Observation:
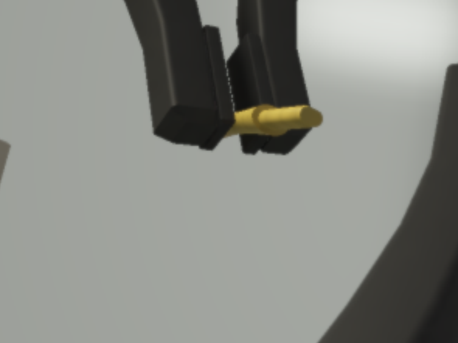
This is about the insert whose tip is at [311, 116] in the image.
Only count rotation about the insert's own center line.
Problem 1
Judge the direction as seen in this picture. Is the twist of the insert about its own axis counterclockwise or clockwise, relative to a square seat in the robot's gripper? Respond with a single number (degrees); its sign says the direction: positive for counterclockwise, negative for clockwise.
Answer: -18
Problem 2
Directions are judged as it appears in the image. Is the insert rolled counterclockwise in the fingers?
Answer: No
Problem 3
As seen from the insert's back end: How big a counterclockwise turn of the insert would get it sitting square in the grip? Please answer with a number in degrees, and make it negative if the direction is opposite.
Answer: -18
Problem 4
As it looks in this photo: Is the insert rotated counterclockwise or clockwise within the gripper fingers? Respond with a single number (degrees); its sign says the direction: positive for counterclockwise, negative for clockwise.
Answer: -18
